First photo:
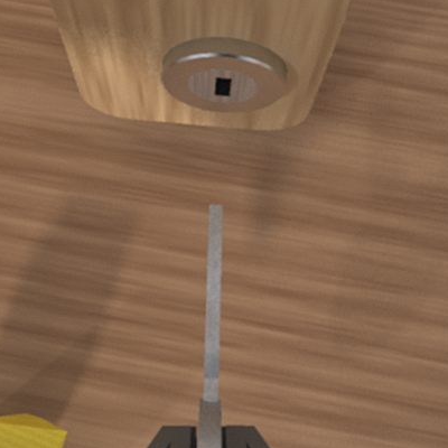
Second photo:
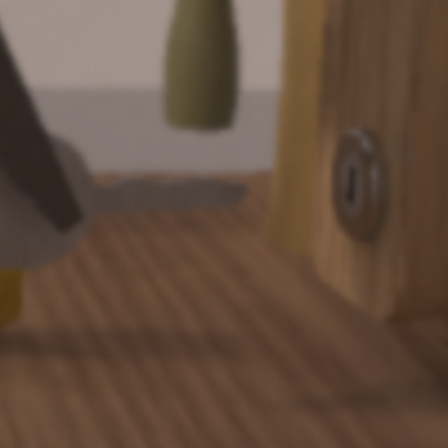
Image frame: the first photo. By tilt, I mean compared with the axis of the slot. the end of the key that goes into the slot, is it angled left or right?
left
